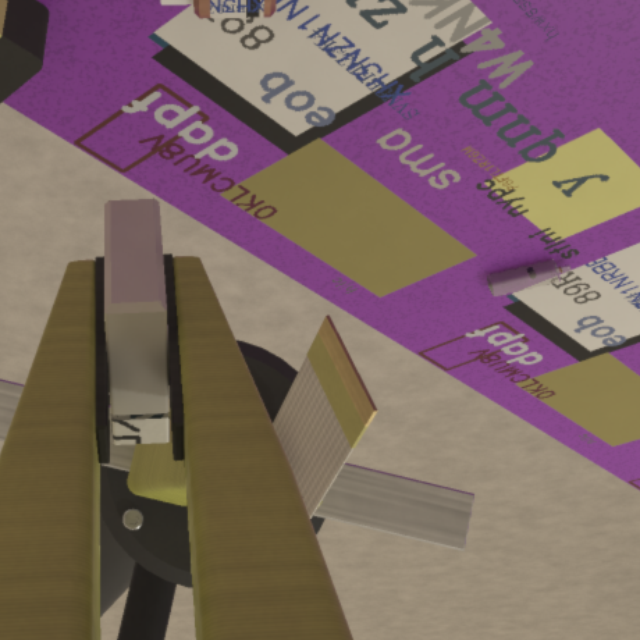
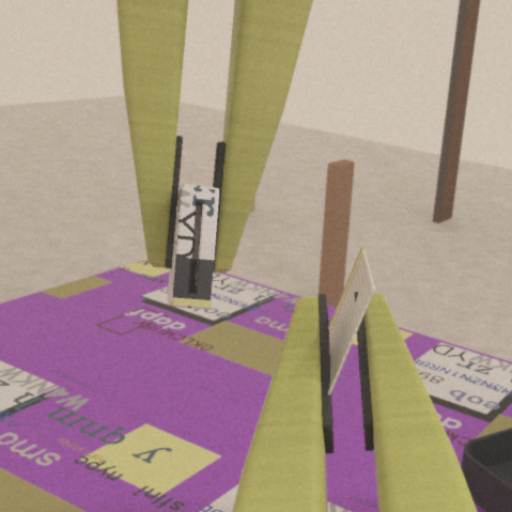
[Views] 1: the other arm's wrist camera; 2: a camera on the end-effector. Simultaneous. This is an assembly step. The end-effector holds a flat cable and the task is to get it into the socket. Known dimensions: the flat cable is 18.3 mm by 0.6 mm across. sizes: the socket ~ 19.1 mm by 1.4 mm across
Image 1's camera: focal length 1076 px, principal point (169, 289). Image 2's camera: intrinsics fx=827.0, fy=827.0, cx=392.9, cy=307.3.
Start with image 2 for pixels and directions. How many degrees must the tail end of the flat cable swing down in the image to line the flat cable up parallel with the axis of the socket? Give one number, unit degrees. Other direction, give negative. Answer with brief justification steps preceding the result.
Leading end at (346, 286)
50 mm back along its center line: (351, 340)
If it were straight, that would be at (426, 285)
The difference has a component of 55.2 px down in the image
At about 6.34 px/mm, that's 55.2 / 6.34 = 8.7 mm
Its tail end leans asin(8.7 / 50) = 10° that way, so its leading end points up in the image
Final answer: -10
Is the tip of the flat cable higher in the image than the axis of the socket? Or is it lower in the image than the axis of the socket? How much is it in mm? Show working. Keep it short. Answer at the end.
Leading end at (346, 286), socket at (196, 247)
Gap along the axis ≈ 2.4 mm
Pushed straight in, it lands at (344, 286)
Its miss has a component of 37.8 px down in the image
Scale that way ≈ 4.7 px/mm
Offset = 37.8 / 4.7 = 8.0 mm
Final answer: 8.0 mm lower
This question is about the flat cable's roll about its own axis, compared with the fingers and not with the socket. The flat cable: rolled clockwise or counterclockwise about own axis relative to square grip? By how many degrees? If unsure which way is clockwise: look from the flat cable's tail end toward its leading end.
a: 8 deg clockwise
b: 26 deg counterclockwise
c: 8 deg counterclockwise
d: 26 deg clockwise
d
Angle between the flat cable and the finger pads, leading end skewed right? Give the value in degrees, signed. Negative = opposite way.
0
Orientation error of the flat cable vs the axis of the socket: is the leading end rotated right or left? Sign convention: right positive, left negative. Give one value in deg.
14
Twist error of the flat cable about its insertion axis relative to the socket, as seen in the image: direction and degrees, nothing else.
clockwise 16°
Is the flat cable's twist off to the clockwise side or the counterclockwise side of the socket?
clockwise
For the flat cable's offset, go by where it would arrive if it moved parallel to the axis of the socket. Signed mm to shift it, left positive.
31.6 mm
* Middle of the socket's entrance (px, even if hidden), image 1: (139, 383)
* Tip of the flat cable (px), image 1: (351, 361)
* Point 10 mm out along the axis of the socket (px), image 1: (141, 432)
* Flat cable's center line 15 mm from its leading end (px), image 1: (320, 417)
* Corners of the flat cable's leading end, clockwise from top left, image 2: (361, 247), (364, 248), (332, 324), (329, 323)
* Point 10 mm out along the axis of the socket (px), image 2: (200, 244)
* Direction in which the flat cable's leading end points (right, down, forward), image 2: [-0.07, -0.20, 0.98]
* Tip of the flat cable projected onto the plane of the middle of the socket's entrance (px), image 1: (352, 349)
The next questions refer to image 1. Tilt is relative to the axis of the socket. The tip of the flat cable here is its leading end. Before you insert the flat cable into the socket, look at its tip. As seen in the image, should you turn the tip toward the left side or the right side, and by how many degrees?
The left side, 14 degrees
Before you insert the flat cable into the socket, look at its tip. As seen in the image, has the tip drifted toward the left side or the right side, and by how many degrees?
The right side, 14 degrees
